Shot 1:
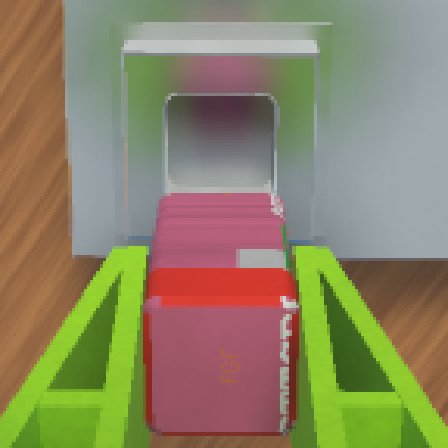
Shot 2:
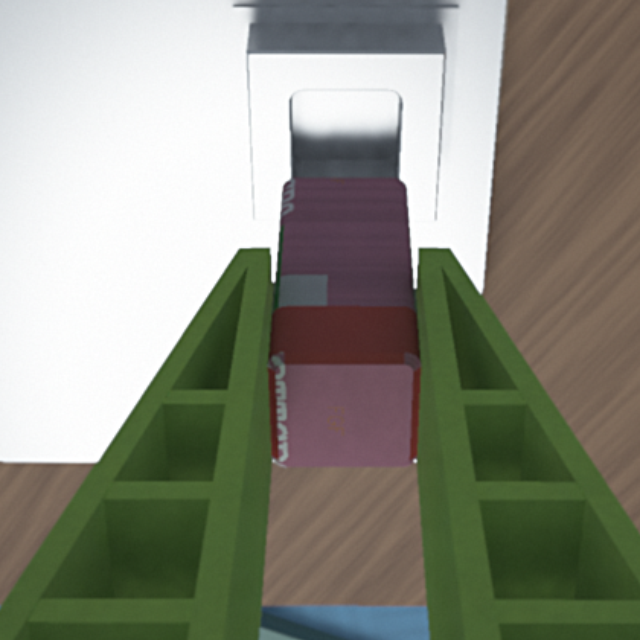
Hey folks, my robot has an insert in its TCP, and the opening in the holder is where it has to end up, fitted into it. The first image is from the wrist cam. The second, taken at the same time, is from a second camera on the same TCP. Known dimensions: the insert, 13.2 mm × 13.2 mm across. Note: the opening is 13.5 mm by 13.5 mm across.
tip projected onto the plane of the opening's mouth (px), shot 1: (222, 181)
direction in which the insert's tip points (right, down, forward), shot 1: [0.01, -0.39, 0.92]

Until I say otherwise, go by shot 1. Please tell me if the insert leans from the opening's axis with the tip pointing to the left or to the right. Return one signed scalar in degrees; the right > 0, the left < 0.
0
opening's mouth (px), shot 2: (345, 141)
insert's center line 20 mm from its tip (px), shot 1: (220, 322)
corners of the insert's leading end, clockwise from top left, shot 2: (288, 180), (400, 180), (398, 273), (290, 273)
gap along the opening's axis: 26.4 mm
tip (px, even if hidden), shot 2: (344, 228)

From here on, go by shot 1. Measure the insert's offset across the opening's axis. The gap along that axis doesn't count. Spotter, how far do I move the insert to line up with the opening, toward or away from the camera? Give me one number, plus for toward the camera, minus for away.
+4.0 mm

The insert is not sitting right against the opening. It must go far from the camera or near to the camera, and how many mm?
Near to the camera, by 4.0 mm.
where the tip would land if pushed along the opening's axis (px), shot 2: (343, 112)

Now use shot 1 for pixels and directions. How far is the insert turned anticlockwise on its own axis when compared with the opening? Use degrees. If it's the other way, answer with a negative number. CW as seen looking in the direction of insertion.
0
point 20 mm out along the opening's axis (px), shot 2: (346, 227)
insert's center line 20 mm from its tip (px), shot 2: (344, 341)
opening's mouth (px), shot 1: (220, 150)
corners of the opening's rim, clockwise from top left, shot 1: (165, 95), (275, 96), (273, 202), (166, 202)
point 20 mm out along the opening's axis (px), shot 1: (219, 197)
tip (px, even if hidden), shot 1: (220, 251)

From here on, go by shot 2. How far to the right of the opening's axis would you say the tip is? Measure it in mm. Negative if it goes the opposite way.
-0.2
